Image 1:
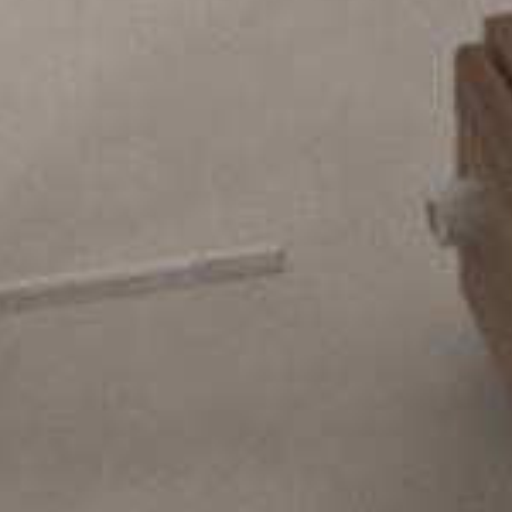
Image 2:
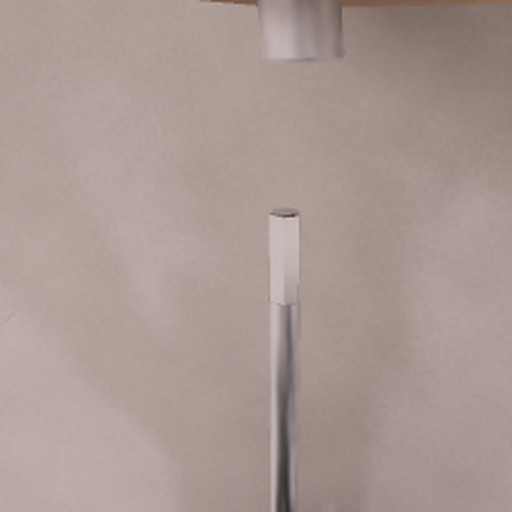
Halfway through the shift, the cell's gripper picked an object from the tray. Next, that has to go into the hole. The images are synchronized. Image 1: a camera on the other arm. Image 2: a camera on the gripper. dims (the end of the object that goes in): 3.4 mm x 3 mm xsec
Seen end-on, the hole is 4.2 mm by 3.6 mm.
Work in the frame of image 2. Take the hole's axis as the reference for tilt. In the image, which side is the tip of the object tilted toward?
Right
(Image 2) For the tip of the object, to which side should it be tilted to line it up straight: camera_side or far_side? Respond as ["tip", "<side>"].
["tip", "far_side"]
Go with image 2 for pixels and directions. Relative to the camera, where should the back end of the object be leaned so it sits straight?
Toward the camera
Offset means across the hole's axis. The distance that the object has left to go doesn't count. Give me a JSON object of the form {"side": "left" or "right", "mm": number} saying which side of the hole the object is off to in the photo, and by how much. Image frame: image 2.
{"side": "left", "mm": 3.1}
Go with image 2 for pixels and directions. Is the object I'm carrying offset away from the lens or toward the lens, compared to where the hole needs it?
It's offset away from the lens.
